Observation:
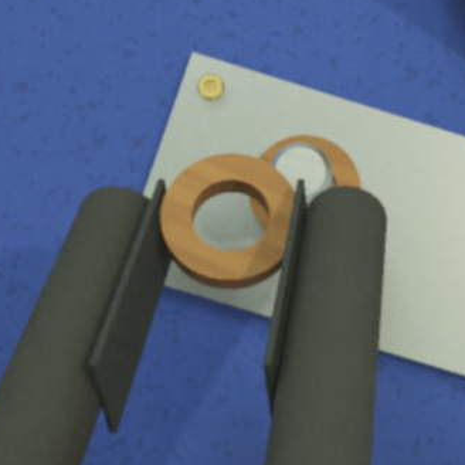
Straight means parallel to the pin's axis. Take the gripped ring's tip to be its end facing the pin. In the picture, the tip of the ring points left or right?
left
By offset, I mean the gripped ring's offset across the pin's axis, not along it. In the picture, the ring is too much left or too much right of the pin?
Too much left
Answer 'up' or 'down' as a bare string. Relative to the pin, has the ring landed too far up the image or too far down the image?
down
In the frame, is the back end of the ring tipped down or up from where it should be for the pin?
up
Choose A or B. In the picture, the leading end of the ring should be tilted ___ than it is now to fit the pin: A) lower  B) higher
B
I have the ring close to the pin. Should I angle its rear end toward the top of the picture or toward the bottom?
Bottom
